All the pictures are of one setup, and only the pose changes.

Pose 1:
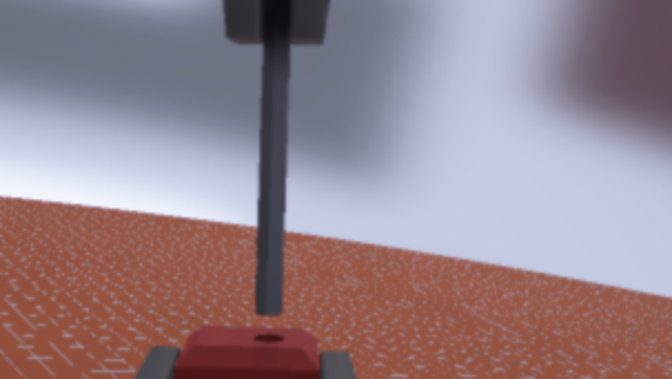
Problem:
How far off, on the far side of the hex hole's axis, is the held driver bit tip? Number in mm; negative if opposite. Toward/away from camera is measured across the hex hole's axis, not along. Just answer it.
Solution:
-2
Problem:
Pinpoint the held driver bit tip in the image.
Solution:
[268, 314]
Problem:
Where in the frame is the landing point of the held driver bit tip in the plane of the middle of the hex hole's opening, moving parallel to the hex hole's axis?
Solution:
[267, 342]
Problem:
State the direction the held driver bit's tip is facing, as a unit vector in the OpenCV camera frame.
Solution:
[-0.03, 0.98, 0.20]

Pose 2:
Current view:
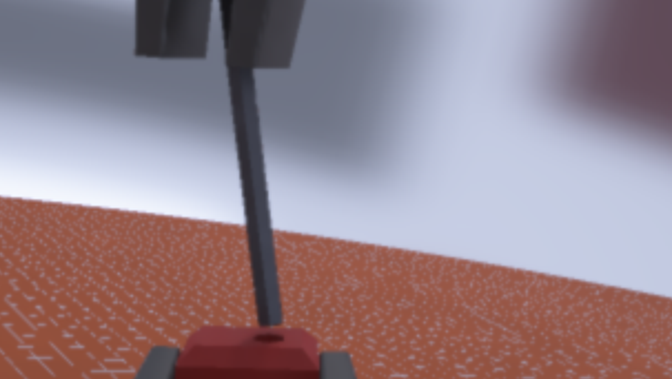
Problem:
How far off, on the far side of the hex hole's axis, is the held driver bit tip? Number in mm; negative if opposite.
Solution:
3
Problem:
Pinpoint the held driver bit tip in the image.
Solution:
[271, 324]
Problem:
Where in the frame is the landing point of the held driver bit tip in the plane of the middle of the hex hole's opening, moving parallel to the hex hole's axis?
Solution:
[270, 333]
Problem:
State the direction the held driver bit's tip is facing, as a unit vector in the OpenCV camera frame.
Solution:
[0.11, 0.96, 0.25]

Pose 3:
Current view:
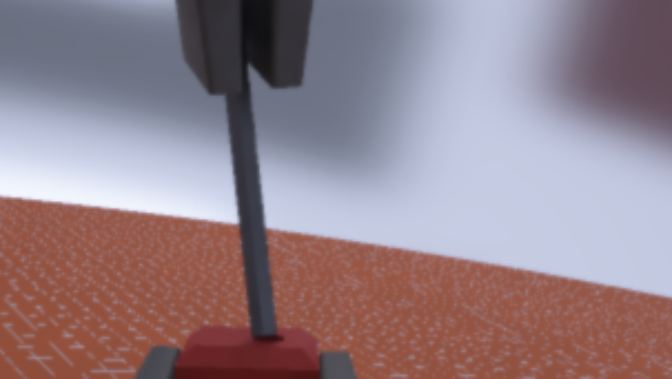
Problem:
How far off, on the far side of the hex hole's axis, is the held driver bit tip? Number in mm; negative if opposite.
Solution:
-1
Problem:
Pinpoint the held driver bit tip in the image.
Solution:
[264, 336]
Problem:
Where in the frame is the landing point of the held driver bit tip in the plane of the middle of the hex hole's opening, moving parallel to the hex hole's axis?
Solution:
[264, 340]
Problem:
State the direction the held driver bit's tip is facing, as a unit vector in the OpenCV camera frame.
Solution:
[0.11, 0.99, 0.13]

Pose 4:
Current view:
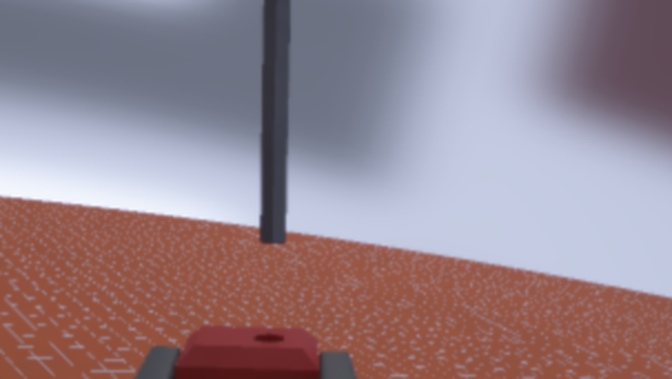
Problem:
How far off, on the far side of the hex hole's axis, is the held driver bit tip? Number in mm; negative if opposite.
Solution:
0
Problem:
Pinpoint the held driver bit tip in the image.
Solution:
[273, 242]
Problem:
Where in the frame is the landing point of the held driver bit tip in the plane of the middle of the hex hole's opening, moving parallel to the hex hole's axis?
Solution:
[270, 338]
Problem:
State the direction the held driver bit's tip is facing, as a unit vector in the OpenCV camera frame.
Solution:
[-0.02, 0.94, 0.34]

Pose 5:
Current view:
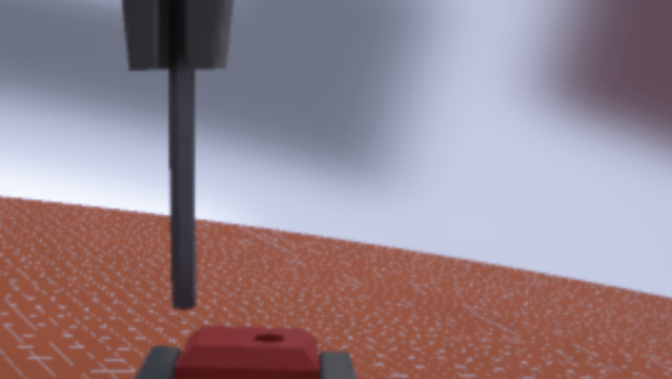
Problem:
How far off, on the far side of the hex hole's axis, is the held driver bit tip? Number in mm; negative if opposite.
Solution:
18
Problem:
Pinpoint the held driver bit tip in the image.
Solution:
[184, 307]
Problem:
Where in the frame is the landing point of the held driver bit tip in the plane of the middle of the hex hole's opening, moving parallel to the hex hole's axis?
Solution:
[184, 308]
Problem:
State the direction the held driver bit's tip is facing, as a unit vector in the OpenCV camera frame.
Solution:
[-0.02, 0.93, 0.37]

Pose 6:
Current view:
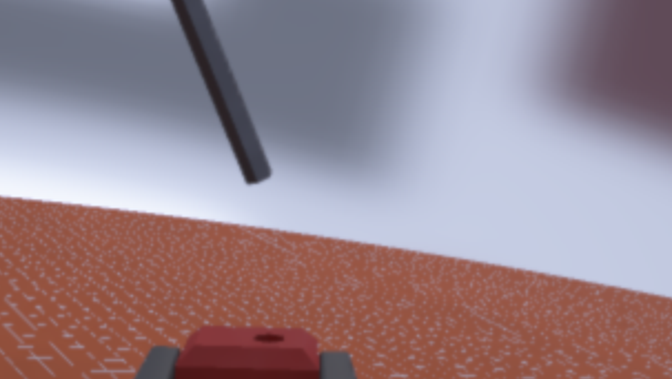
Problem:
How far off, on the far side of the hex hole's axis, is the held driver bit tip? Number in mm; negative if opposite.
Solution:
-1
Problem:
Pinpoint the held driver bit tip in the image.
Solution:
[259, 179]
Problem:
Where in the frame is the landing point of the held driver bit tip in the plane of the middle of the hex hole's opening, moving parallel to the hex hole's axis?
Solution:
[256, 340]
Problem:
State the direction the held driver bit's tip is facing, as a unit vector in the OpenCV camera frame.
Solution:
[0.34, 0.81, 0.48]
